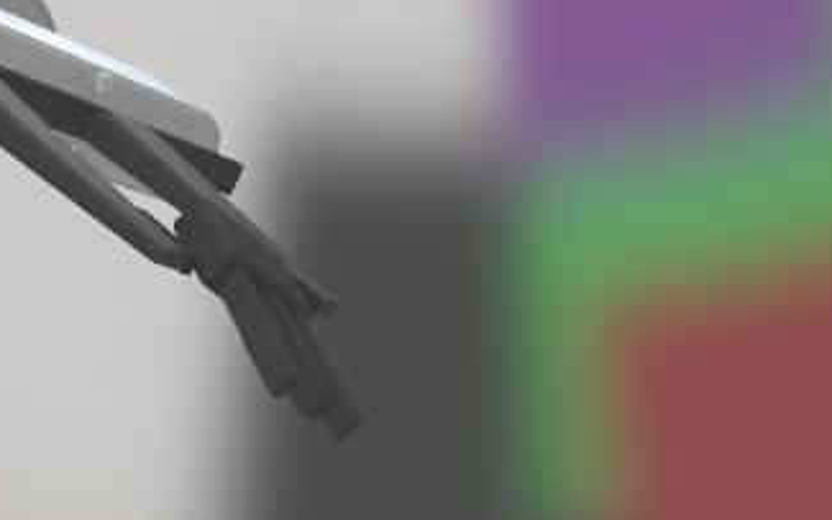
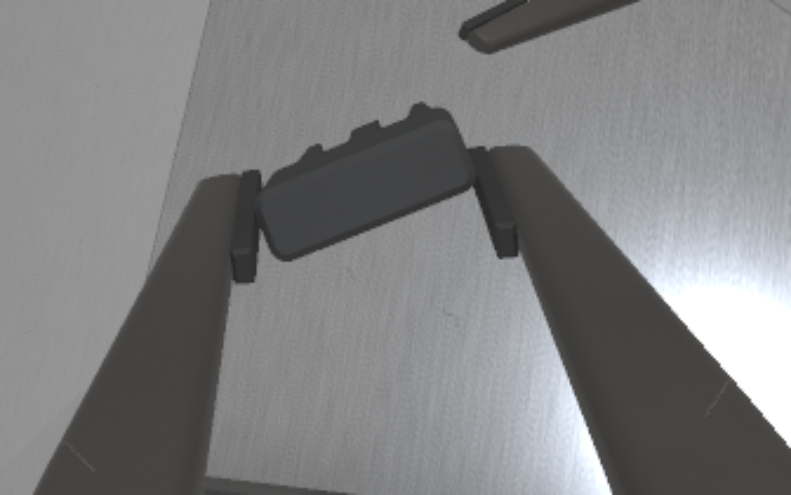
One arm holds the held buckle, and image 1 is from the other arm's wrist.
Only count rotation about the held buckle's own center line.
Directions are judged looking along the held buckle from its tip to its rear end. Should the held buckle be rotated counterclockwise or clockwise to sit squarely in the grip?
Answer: counterclockwise
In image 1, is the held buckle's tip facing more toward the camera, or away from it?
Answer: toward
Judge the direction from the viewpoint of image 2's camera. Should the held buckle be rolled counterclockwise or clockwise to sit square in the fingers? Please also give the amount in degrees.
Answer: clockwise, 16°
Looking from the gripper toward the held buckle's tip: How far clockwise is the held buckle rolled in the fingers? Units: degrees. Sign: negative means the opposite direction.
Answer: -16
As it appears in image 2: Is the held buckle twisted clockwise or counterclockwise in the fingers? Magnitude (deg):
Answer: counterclockwise, 16°
